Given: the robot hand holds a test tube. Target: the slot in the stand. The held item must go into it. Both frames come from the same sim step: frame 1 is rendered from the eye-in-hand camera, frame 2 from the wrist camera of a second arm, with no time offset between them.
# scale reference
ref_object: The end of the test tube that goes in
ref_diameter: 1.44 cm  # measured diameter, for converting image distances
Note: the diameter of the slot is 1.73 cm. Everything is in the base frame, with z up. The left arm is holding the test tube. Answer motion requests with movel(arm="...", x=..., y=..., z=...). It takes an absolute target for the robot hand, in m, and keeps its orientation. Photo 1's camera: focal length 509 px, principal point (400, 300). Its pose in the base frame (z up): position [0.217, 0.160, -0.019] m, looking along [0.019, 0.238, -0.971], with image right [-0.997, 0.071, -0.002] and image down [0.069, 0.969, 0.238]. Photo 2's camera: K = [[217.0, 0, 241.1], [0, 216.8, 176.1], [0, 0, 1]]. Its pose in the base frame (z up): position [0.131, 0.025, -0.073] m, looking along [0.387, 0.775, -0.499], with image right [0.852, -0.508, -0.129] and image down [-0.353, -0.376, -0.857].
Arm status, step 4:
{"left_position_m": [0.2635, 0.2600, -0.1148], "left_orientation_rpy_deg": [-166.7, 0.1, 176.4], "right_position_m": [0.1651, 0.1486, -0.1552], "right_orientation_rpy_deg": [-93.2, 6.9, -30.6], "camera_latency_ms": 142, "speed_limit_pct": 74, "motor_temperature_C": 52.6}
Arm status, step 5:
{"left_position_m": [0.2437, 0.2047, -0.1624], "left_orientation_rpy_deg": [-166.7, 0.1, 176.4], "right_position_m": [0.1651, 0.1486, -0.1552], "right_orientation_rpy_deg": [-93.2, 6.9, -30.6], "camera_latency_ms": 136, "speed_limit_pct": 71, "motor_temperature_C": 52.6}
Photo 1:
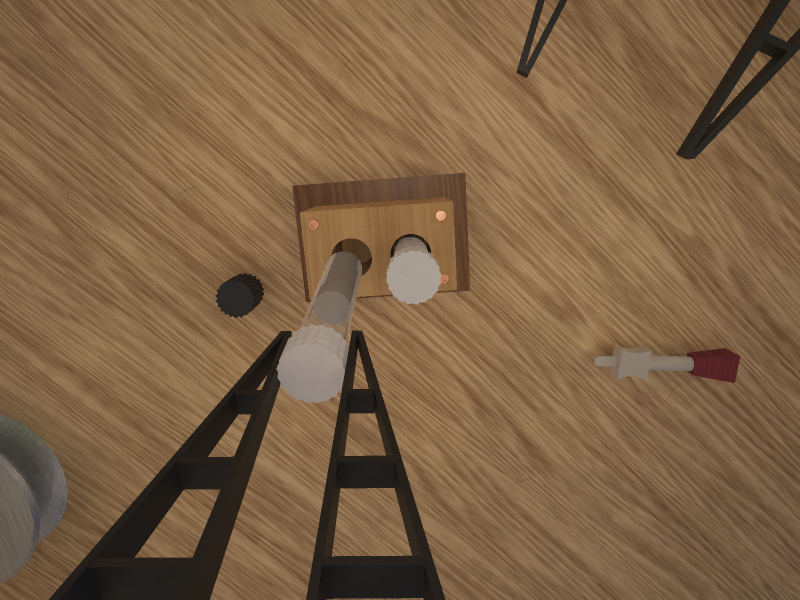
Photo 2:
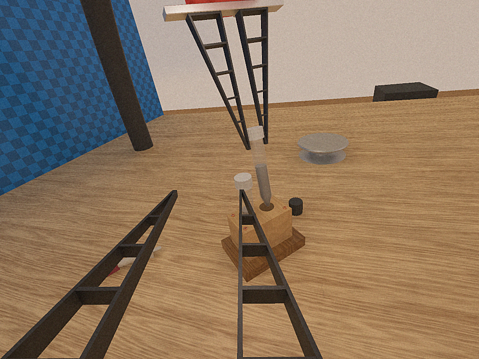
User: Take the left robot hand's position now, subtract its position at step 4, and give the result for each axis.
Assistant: [-0.0198, -0.0553, -0.0476]
